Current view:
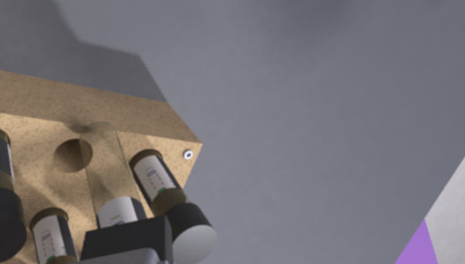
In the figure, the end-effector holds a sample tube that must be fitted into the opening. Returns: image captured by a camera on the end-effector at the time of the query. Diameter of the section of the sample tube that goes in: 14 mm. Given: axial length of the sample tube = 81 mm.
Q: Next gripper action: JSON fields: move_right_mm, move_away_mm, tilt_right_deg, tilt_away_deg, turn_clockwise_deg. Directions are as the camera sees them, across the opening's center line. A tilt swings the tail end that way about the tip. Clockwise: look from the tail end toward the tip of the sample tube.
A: {"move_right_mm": -11.2, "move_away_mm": 8.0, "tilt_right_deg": 6, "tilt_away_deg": 0, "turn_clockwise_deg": 0}
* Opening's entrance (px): (73, 156)
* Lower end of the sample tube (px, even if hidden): (98, 136)
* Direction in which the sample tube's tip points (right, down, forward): [-0.24, -0.42, 0.87]
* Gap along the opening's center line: 6 mm
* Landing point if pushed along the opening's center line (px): (94, 127)
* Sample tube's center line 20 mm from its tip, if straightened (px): (113, 168)
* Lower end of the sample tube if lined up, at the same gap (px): (76, 165)
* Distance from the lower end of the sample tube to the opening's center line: 14 mm
